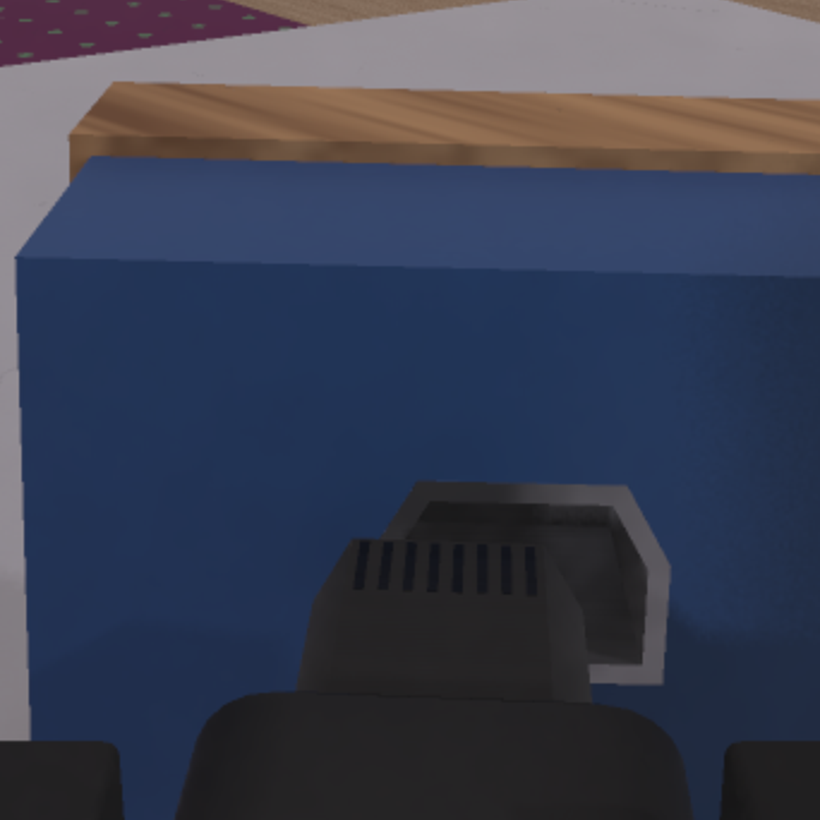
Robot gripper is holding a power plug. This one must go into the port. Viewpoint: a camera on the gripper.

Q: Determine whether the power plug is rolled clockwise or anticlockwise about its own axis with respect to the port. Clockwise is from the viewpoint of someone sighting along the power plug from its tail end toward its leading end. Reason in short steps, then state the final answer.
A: Across its leading end, its midline runs from x=313, y=613 to x=582, y=623
Matched to the port, that would run from x=313, y=610 to x=581, y=626
So it's rolled about 2° anticlockwise
So: Anticlockwise
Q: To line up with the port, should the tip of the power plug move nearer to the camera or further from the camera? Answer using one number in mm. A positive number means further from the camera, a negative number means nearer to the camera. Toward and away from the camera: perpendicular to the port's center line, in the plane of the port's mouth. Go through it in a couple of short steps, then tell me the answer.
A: Leading end at x=447, y=618, port at x=517, y=583
Gap along the axis ≈ 4.4 mm
Pushed straight in, it lands at x=445, y=563
Its miss has a component of 25.2 px nearer to the camera
Scale that way ≈ 16.39 px/mm
Offset = 25.2 / 16.39 = 1.5 mm
So: 1.5
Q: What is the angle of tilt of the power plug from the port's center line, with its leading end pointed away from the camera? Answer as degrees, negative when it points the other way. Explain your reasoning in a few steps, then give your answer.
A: If it were straight, the power plug would be seen about 38° from end-on
It's seen about 39° from end-on
Its tail end leans 39 - 38 = 1° further from the camera, so its leading end points nearer to the camera
So: -1
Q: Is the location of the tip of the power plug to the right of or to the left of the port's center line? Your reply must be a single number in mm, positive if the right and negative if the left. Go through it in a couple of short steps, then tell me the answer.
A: Leading end at x=447, y=618, port at x=517, y=583
Gap along the axis ≈ 4.4 mm
Pushed straight in, it lands at x=445, y=563
Its miss has a component of 70.5 px to the left
Scale that way ≈ 18.3 px/mm
Offset = 70.5 / 18.3 = 3.9 mm
So: -3.9
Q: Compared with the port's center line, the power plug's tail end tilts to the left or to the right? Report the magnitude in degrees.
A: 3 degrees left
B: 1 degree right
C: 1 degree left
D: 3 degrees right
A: A
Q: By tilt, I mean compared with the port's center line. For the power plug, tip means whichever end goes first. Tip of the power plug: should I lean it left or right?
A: Left.
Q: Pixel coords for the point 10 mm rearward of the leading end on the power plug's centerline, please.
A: x=439, y=780
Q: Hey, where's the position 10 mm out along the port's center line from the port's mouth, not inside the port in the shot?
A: x=533, y=724
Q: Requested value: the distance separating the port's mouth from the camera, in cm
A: 7.8 cm
